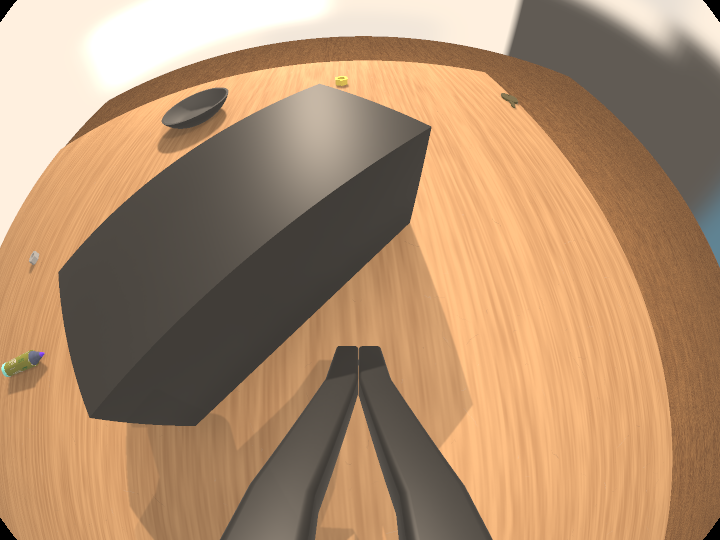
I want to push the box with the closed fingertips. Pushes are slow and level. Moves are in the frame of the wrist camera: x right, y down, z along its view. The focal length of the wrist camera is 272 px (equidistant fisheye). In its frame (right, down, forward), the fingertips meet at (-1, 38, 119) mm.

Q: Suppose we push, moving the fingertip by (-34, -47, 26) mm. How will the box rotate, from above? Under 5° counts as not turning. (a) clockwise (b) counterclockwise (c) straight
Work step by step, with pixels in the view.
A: The push goes from (358, 355) to (296, 254).
In the view, it goes mostly up.
The center of mass is at (244, 239). Projected to the push's height, it's at (253, 255).
The push's line passes right of the center of mass.
Pushing up, right of the center of mass, turns it counterclockwise.
Answer: b

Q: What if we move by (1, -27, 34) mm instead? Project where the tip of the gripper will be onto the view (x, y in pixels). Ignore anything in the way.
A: (359, 290)
